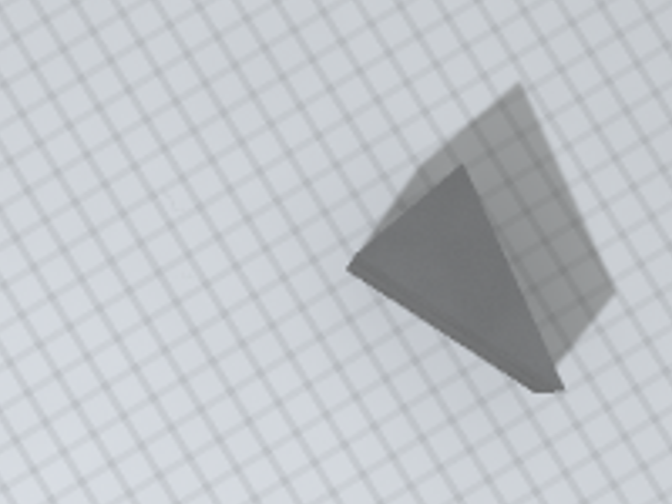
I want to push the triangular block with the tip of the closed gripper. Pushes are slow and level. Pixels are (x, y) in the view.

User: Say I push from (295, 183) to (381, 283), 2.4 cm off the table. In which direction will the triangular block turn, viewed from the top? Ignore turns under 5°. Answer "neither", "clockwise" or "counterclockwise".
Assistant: counterclockwise
